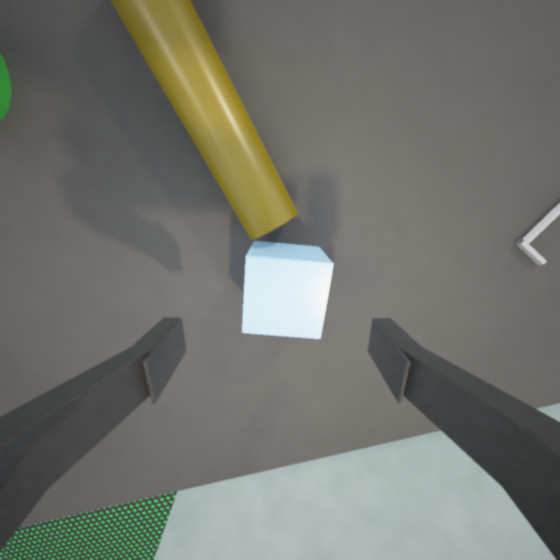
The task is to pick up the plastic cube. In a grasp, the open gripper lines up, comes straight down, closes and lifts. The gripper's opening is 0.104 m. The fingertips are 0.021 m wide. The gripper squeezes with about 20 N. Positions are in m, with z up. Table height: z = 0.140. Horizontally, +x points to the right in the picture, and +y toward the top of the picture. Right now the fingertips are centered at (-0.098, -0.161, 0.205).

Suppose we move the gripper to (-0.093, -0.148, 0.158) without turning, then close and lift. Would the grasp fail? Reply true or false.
false
